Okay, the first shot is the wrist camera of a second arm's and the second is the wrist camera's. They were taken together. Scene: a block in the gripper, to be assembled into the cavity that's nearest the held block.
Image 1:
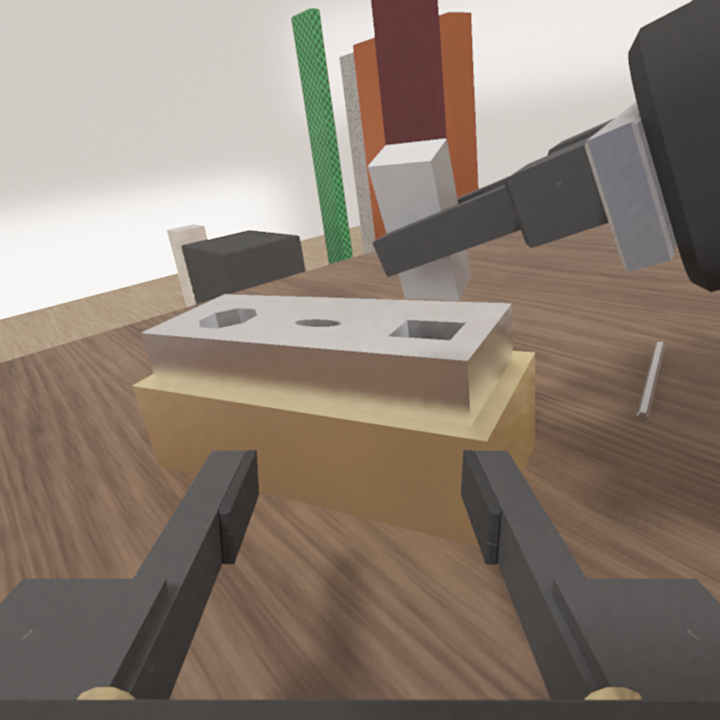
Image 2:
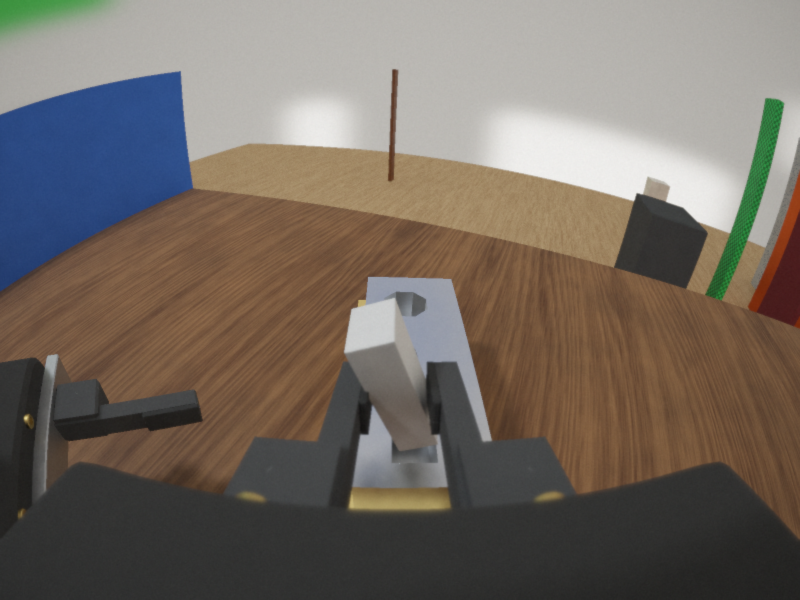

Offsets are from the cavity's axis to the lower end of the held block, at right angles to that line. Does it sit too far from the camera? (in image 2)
No.
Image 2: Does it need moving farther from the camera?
Yes.
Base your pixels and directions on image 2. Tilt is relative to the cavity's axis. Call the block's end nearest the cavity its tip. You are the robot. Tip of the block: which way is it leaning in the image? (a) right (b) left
a
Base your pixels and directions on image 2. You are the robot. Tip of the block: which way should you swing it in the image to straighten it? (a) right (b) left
b
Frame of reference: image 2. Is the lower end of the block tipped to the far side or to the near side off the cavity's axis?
far side
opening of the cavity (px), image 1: (427, 329)
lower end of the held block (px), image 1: (438, 287)
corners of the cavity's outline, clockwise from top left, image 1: (387, 336), (407, 319), (466, 322), (450, 340)
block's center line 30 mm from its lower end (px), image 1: (415, 188)
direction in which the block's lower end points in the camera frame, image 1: [0.28, 0.72, 0.63]
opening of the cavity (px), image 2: (413, 438)
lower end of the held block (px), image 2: (417, 425)
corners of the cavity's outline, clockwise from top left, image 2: (391, 415), (433, 415), (438, 462), (391, 463)
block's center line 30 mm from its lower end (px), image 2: (384, 352)
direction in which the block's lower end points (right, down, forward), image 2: [0.29, 0.79, 0.54]
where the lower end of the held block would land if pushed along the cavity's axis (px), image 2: (414, 449)
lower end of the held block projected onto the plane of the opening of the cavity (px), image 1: (441, 330)
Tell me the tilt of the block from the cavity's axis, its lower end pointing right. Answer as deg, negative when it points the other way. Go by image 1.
7
